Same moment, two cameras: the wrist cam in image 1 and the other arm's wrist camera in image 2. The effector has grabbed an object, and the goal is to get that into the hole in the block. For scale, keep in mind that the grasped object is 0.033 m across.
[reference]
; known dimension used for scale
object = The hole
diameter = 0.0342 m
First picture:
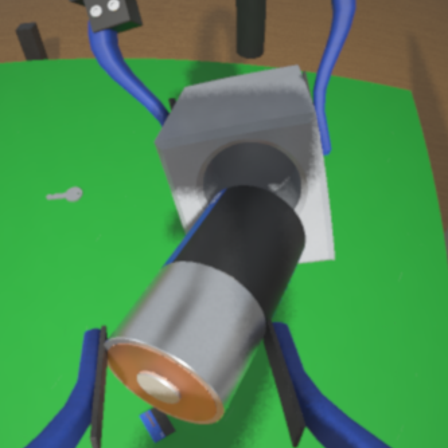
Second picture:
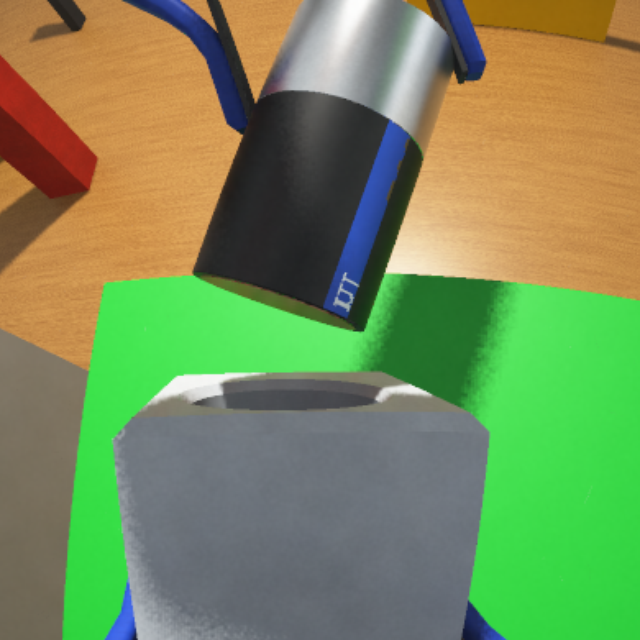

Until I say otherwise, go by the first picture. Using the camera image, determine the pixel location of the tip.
(256, 228)
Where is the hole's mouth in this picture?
(251, 190)
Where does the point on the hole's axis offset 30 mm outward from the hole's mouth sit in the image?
(248, 241)
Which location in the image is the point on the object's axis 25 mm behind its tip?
(224, 282)
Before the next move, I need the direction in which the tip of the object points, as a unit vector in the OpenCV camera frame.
[0.50, -0.68, 0.54]
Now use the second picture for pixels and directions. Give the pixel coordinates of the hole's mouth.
(285, 391)
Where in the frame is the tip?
(277, 302)
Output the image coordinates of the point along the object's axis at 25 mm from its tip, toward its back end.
(321, 181)
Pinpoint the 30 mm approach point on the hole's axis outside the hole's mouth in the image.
(282, 222)
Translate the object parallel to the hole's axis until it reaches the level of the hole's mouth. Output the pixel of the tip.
(279, 387)
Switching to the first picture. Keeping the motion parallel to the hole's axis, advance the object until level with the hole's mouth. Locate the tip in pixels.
(257, 203)
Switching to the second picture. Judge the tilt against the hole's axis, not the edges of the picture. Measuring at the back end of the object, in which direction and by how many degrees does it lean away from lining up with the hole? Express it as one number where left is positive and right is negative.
-19.9°
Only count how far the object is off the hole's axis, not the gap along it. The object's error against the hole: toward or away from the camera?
Away
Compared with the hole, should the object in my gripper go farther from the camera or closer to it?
It should go closer to the camera.
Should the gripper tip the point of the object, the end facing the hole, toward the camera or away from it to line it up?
Away from it
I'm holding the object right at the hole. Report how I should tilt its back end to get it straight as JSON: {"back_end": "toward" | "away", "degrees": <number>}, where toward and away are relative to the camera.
{"back_end": "toward", "degrees": 3.9}
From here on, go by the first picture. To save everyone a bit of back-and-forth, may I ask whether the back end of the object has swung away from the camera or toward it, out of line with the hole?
Away
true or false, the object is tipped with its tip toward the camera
true
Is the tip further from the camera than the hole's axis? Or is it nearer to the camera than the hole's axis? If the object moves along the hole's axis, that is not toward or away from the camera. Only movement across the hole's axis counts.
Further
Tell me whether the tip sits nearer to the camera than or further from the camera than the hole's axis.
Further
